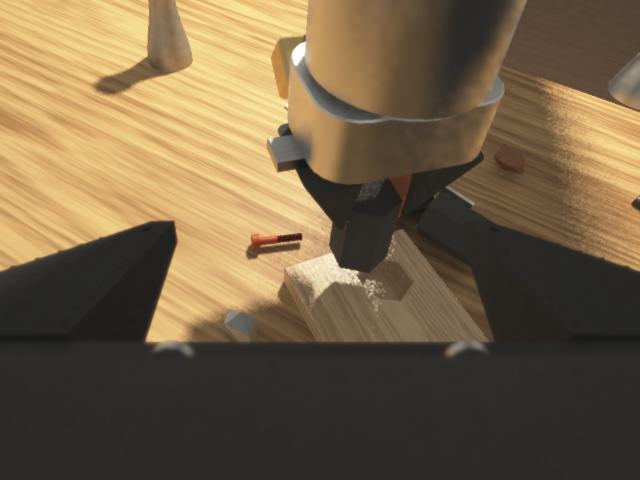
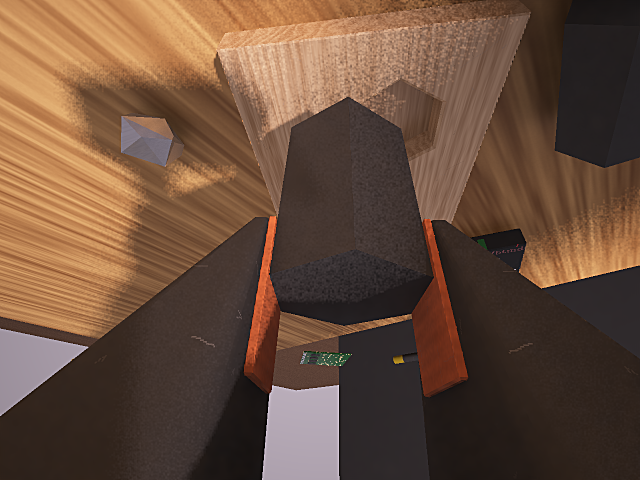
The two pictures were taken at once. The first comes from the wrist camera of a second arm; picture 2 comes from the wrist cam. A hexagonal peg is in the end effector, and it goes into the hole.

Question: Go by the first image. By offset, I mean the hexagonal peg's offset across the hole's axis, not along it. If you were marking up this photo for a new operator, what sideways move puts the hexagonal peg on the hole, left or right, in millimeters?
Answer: Right, 19 mm

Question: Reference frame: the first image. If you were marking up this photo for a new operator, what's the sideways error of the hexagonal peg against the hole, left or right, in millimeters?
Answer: Left, 19 mm

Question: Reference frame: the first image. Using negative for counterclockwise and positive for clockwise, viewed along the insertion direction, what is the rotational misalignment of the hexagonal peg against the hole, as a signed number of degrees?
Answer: +6°

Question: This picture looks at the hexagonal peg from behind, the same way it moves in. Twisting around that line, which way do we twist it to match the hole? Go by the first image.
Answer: Counterclockwise.

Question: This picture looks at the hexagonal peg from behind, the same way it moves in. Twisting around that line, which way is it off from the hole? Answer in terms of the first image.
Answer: Clockwise.
